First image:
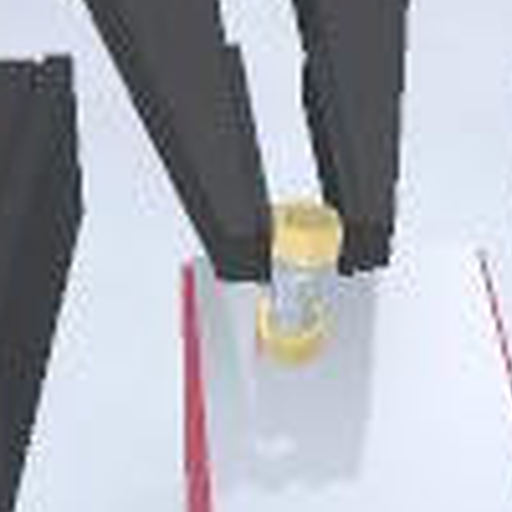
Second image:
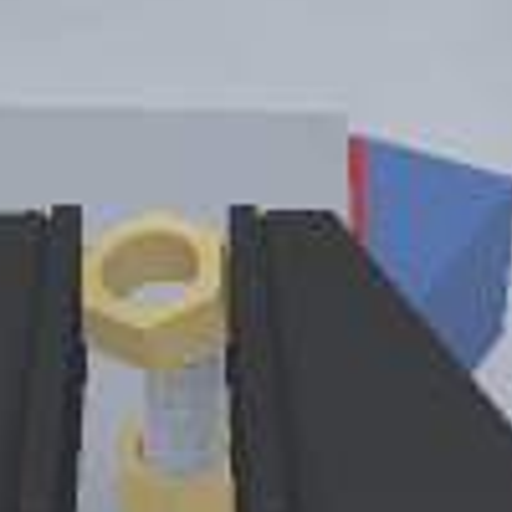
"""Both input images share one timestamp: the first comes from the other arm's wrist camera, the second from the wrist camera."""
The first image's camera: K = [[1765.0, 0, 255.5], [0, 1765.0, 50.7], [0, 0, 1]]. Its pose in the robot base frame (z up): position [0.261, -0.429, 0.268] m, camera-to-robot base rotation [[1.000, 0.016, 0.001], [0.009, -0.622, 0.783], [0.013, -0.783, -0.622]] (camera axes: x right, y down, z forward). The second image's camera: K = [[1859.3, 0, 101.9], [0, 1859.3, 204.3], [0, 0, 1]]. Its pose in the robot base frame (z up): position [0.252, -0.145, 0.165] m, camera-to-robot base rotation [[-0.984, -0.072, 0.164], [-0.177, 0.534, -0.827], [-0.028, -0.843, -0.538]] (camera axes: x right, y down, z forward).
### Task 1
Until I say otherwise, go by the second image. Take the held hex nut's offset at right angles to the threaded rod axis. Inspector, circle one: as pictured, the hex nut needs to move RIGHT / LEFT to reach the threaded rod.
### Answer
Right

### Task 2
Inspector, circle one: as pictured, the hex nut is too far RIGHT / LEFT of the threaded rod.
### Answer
Left

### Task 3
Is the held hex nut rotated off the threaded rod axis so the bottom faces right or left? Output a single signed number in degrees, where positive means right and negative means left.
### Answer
9

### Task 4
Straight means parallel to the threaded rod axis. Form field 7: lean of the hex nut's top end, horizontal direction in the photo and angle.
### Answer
Left, 9°

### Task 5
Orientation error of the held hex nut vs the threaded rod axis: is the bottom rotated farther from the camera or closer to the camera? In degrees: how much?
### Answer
13 degrees farther

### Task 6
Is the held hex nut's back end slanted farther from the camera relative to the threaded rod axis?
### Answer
No
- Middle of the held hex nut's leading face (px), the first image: (302, 249)
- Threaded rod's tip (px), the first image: (293, 268)
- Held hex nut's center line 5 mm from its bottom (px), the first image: (307, 218)
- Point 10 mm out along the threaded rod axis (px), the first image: (295, 217)
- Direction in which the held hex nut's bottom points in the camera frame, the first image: [-0.13, 0.90, 0.41]
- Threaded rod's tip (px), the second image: (182, 336)
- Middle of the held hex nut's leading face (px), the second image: (161, 316)
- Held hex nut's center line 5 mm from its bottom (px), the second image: (150, 268)
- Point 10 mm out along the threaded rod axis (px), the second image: (182, 218)
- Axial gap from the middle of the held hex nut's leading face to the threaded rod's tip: 2.6 mm
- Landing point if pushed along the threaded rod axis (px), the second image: (162, 346)
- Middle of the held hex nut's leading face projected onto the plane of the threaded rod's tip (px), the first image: (301, 261)

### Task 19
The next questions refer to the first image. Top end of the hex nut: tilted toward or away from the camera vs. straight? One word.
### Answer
away

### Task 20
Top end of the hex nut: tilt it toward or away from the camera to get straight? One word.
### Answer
toward
